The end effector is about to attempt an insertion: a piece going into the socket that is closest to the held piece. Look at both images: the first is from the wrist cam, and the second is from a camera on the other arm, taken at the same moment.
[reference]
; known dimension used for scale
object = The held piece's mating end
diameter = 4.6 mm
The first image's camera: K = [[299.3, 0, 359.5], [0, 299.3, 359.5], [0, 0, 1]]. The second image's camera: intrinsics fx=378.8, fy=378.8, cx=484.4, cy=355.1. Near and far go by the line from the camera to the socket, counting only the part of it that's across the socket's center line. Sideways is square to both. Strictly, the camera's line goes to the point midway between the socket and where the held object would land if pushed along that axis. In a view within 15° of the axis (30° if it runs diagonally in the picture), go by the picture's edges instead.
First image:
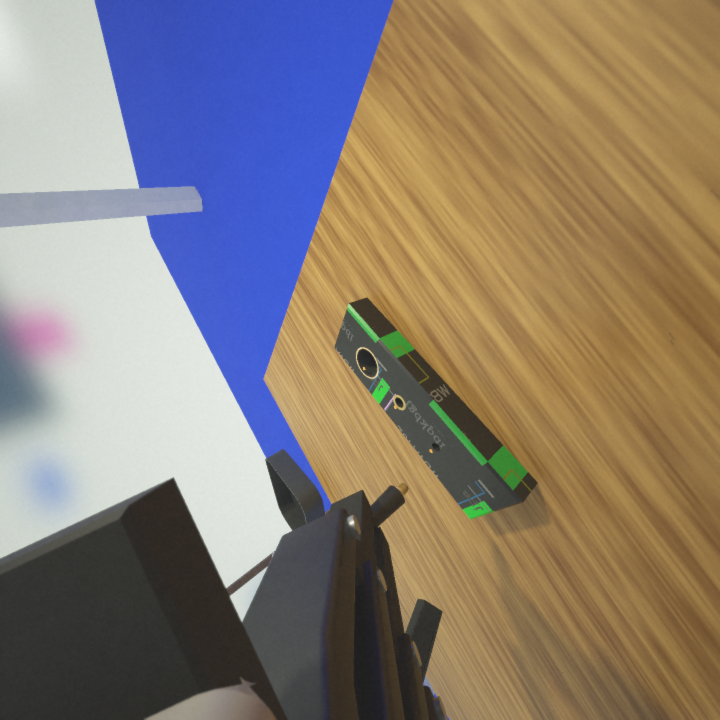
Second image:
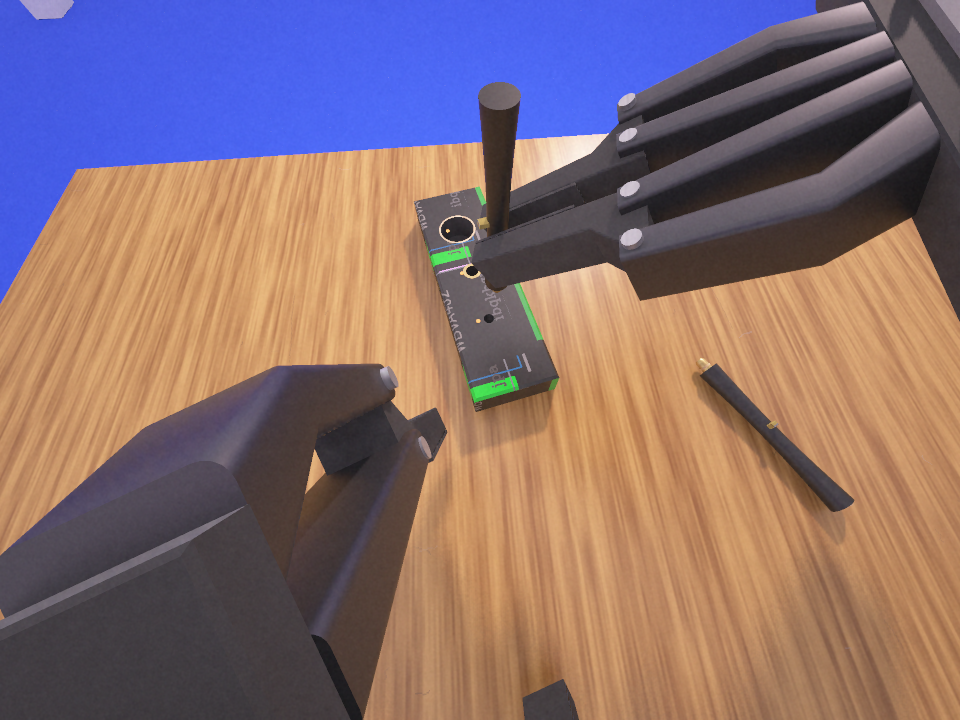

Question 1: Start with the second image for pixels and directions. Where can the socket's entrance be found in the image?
[489, 318]
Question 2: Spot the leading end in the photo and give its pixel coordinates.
[496, 289]
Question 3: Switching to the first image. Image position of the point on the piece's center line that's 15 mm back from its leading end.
[381, 508]
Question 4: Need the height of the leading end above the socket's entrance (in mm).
28.4 mm
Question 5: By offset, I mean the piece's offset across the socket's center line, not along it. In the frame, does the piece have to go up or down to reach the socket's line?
It has to go up in the frame.
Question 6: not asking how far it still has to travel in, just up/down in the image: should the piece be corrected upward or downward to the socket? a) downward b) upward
b
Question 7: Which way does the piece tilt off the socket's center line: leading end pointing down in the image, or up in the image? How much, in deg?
Up, 3°
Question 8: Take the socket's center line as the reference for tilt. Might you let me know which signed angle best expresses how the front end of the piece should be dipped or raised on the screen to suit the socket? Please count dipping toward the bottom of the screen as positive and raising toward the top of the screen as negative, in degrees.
+3°
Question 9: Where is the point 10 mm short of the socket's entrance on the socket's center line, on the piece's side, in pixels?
[423, 457]
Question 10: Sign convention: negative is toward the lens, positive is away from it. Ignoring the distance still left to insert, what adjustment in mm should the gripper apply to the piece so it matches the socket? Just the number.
2.0
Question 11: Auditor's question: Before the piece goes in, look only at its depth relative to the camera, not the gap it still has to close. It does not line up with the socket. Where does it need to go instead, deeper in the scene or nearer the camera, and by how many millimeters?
Deeper in the scene, 2.0 mm
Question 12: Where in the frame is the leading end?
[405, 486]
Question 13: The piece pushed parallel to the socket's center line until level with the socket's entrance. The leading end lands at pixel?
[444, 452]
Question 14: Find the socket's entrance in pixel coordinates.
[436, 447]
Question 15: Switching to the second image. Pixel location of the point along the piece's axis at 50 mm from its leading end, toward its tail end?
[498, 190]
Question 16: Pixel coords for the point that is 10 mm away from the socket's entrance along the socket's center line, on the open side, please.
[488, 306]
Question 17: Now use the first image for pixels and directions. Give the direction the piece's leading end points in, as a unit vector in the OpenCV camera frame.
[0.74, -0.40, 0.55]
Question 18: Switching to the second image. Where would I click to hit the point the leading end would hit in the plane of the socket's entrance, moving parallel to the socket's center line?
[496, 324]
